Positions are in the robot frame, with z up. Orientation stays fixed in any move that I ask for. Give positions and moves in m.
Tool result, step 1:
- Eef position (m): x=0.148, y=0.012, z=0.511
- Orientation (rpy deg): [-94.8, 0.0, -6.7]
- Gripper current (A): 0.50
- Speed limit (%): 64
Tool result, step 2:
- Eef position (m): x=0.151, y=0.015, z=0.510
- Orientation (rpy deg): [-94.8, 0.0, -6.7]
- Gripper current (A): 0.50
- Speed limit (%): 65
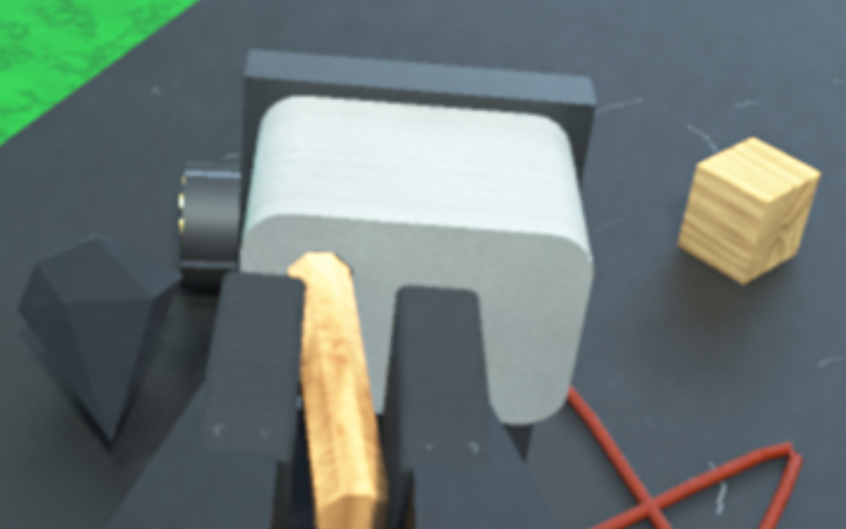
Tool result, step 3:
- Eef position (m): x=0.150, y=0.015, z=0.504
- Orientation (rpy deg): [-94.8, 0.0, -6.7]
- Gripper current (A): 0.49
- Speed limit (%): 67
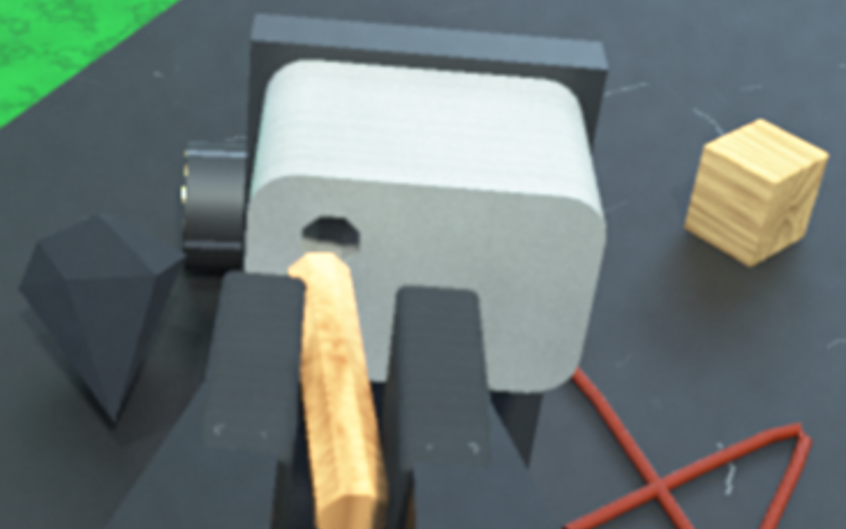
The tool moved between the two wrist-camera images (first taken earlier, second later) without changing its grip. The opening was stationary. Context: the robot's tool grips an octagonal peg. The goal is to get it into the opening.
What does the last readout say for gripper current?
0.49 A
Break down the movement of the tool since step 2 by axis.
x=-0.001, y=0.000, z=-0.006
